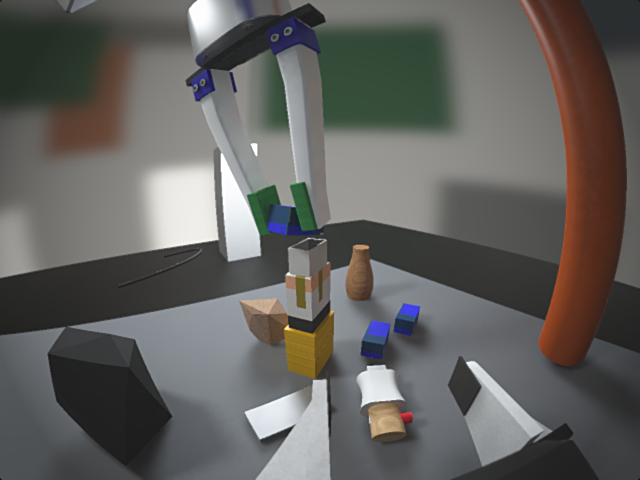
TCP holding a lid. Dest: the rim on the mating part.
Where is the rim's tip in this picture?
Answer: [308, 243]
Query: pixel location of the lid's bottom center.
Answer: [295, 232]
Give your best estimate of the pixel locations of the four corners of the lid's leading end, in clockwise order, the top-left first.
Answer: [267, 230], [303, 230], [323, 235], [286, 235]
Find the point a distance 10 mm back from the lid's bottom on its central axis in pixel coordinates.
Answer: [297, 217]
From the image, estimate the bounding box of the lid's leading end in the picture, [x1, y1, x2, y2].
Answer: [267, 230, 323, 235]
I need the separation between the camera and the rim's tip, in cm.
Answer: 16.4 cm
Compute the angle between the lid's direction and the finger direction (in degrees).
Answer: 25
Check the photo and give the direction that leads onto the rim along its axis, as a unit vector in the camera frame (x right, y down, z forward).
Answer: [0.01, 0.97, 0.24]
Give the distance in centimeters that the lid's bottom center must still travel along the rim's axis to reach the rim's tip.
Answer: 0.8 cm
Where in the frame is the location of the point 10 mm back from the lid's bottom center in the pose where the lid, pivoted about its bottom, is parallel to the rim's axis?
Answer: [295, 217]
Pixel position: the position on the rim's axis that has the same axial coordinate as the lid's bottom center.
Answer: [308, 232]
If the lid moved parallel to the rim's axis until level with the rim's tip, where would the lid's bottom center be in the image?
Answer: [296, 244]
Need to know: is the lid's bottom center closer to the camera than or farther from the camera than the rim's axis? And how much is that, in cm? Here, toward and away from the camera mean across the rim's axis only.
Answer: Can't tell exactly from this view: somewhere between 0.8 cm closer and 0.4 cm farther. I'd look again from closer, or from another side.
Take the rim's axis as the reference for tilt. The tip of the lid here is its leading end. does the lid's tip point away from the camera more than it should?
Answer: no
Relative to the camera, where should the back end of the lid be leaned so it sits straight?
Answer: Toward the camera
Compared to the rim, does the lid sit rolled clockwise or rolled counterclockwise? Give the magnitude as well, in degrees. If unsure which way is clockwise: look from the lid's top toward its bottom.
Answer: 17 degrees clockwise
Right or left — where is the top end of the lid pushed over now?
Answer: It is pushed over to the right.
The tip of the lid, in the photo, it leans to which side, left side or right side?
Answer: left
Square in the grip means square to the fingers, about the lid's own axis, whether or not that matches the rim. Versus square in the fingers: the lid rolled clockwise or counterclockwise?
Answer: Clockwise
